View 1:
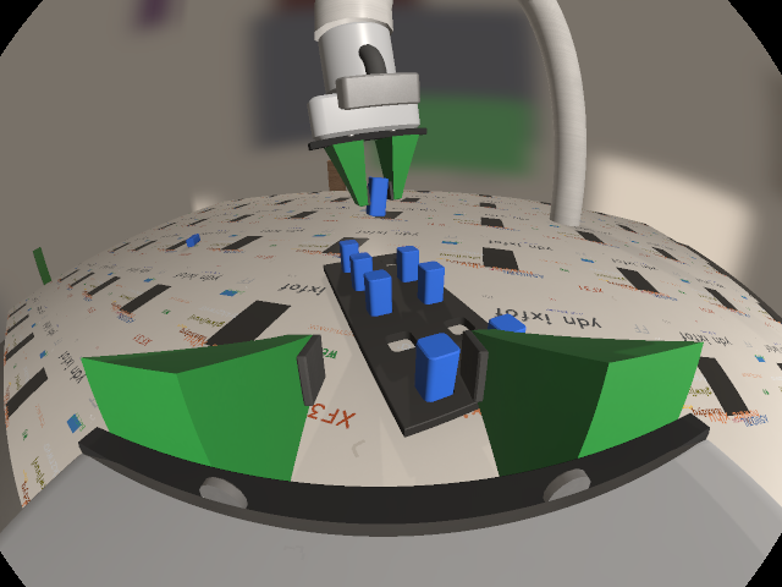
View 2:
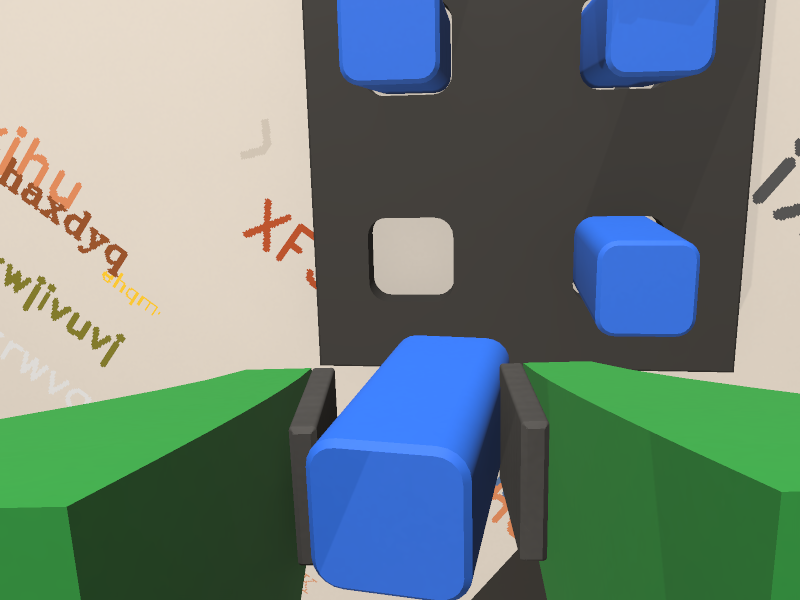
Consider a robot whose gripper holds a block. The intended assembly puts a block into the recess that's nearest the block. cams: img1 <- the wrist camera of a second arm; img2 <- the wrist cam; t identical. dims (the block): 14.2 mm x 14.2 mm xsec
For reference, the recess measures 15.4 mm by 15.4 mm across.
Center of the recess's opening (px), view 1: (390, 261)
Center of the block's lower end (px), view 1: (375, 214)
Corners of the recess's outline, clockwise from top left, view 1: (379, 260), (395, 257), (402, 263), (385, 266)
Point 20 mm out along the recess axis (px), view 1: (390, 240)
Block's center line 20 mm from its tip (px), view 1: (377, 191)
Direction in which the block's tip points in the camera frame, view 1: [-0.09, 0.88, 0.46]
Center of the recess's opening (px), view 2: (410, 260)
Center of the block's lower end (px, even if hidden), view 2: (452, 389)
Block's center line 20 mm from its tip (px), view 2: (418, 460)
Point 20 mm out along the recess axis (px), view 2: (397, 284)
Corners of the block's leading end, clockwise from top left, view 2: (401, 337), (505, 342), (504, 441), (404, 434)
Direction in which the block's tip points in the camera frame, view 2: [0.24, -0.22, 0.95]
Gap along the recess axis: 41.8 mm
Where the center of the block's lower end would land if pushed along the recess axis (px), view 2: (463, 307)
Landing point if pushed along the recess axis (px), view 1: (377, 260)
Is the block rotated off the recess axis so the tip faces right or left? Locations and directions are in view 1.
Left
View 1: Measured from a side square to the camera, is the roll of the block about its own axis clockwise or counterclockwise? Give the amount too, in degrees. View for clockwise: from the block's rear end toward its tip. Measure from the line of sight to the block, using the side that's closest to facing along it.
Can't tell exactly from this view: probably between 5 degrees counterclockwise and 39 degrees counterclockwise. A closer look or another angle would help.
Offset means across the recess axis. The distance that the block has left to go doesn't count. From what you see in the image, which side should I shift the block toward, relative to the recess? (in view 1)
The right
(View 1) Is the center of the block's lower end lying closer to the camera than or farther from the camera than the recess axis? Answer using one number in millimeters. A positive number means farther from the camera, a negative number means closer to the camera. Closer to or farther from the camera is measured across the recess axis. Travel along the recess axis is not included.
5.1
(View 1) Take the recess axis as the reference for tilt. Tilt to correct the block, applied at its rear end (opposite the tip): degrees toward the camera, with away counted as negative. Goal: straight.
2°
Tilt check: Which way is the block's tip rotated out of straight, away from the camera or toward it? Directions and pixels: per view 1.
The tip is rotated 2° toward the camera.
